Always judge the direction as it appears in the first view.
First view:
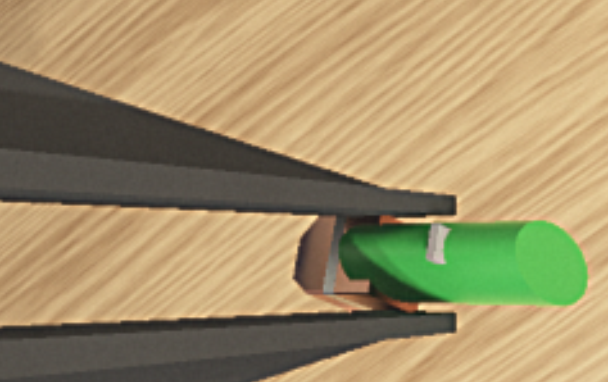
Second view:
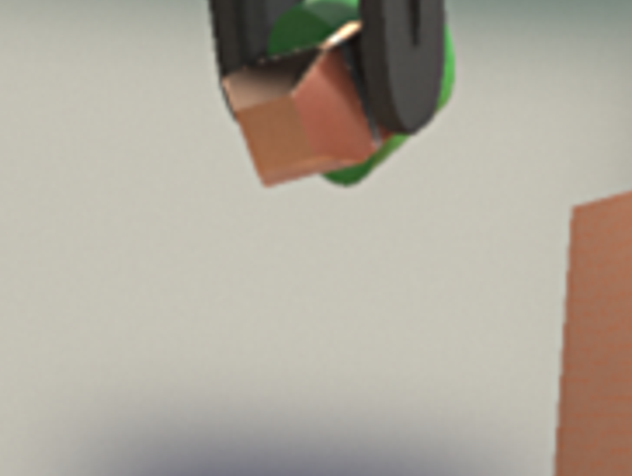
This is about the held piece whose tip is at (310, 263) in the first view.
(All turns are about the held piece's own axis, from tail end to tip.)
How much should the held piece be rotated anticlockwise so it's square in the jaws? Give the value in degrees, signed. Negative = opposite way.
+15
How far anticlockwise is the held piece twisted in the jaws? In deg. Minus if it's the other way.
-15
